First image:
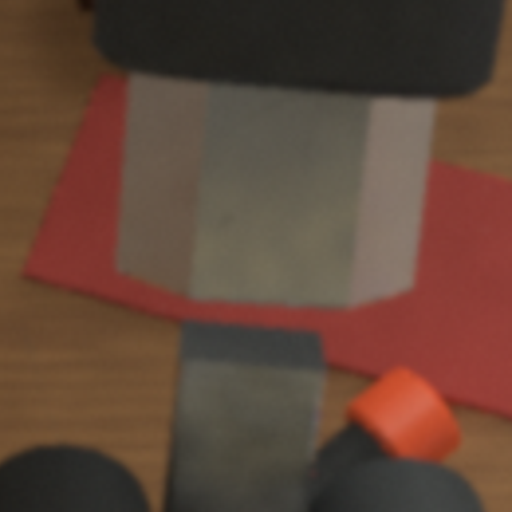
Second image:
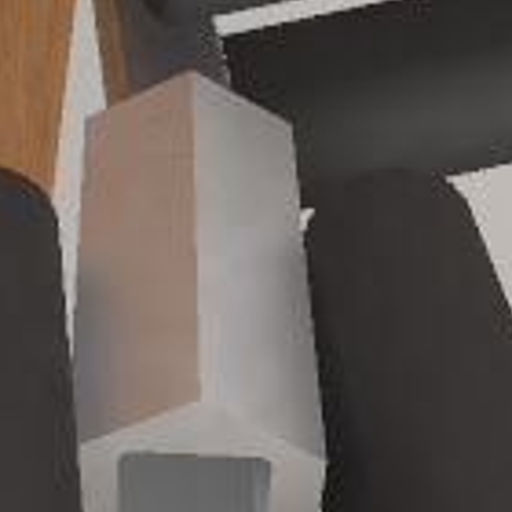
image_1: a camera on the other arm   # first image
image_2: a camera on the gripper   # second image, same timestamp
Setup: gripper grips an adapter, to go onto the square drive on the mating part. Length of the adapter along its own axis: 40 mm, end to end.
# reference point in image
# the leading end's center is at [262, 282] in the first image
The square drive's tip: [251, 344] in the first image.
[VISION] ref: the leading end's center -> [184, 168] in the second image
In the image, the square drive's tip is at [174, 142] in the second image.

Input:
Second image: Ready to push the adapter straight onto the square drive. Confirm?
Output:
No. Swing the adapter's tail end 5° right, pivoting on its leading end. Then slide it straight on.
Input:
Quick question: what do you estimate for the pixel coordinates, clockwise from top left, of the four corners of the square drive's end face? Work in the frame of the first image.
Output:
[181, 318], [320, 331], [327, 372], [179, 358]
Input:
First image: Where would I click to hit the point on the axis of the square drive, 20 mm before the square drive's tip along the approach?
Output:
[290, 35]
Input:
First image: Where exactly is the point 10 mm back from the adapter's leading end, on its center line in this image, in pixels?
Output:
[278, 126]
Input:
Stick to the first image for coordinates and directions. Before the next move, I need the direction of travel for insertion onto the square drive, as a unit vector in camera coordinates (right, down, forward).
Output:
[-0.06, 0.91, 0.41]
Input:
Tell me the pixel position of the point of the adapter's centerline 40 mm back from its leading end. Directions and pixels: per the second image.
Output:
[190, 507]
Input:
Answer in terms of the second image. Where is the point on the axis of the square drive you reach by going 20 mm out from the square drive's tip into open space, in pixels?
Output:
[199, 281]
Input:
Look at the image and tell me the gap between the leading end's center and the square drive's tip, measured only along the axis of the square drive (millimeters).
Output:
4.3 mm
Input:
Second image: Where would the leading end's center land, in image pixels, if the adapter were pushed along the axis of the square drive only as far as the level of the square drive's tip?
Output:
[178, 140]
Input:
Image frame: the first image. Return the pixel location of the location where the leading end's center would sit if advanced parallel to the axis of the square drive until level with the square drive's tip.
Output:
[254, 346]
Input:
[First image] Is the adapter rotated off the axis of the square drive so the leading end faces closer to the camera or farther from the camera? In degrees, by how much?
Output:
Closer, 5°
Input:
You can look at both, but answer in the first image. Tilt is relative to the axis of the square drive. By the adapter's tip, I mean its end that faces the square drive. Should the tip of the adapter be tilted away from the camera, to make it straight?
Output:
Yes
